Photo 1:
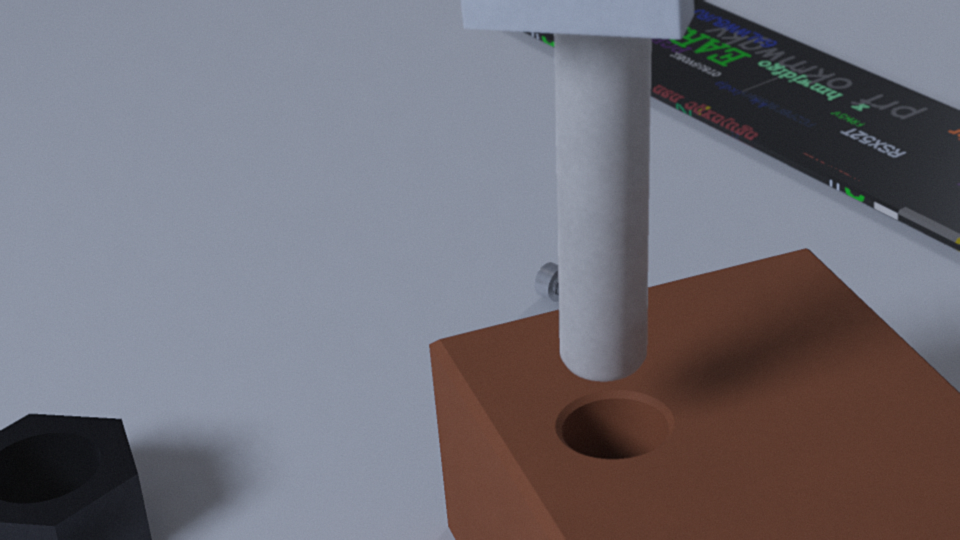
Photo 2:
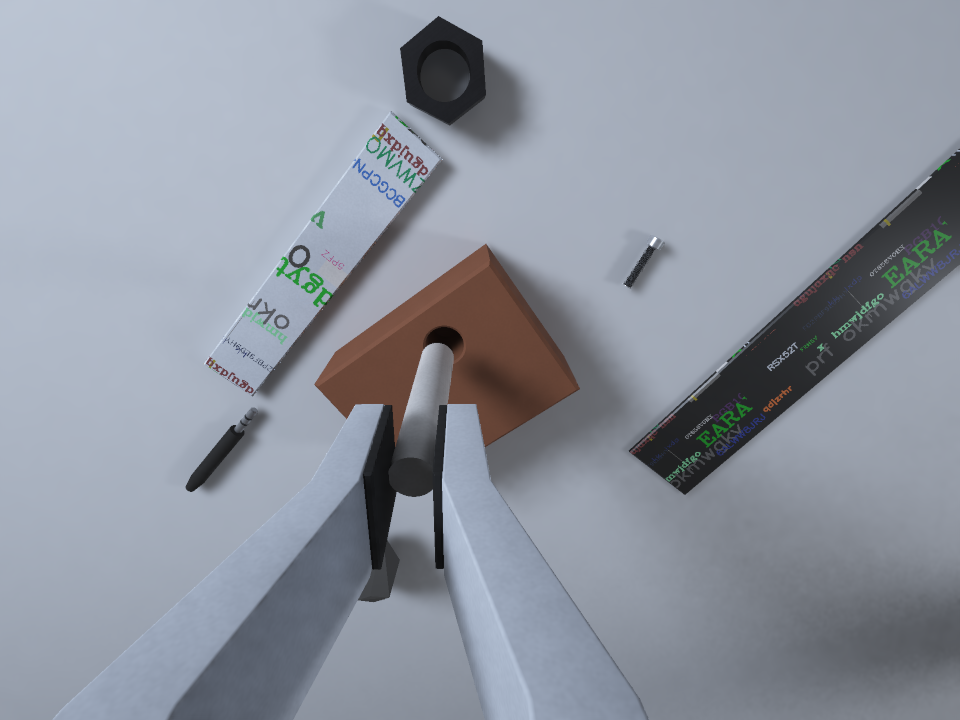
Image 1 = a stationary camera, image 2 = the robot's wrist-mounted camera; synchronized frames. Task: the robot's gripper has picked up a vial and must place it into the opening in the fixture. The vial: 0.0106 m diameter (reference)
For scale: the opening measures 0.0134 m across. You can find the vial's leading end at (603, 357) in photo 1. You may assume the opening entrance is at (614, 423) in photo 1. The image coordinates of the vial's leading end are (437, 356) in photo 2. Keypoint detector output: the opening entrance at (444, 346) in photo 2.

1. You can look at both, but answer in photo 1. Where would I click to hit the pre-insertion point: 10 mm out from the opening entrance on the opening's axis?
(611, 357)
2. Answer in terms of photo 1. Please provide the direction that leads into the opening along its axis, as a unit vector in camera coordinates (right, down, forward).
[0.07, 0.86, 0.51]
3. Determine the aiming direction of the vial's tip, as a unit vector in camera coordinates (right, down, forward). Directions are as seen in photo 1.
[0.04, 0.83, 0.55]
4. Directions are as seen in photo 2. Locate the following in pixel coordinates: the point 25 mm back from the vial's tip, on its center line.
(429, 394)
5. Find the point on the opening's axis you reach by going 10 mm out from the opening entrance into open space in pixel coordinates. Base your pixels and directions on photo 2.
(443, 357)
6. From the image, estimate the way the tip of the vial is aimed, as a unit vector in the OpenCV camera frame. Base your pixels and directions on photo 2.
[0.02, -0.43, 0.90]
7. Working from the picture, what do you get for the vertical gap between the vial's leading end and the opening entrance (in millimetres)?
11
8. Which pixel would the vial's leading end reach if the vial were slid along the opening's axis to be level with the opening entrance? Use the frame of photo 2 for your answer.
(439, 344)
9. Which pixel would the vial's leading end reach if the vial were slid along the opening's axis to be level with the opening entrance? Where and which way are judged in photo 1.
(607, 431)
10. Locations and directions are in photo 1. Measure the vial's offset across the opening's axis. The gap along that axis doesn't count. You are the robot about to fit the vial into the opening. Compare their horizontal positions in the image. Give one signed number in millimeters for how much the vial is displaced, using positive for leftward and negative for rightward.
+1 mm
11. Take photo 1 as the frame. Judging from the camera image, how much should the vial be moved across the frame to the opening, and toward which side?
1 mm toward the right
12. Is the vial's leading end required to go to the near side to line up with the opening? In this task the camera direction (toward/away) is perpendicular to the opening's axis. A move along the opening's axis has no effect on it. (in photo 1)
No
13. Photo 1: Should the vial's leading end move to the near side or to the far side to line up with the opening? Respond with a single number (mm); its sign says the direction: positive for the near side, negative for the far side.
-2
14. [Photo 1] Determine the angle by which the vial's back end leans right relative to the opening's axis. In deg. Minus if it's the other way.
2
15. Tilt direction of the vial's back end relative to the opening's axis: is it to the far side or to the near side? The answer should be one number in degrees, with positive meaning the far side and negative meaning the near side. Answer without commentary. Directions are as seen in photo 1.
-3
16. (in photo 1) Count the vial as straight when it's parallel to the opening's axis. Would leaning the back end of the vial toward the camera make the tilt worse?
Yes
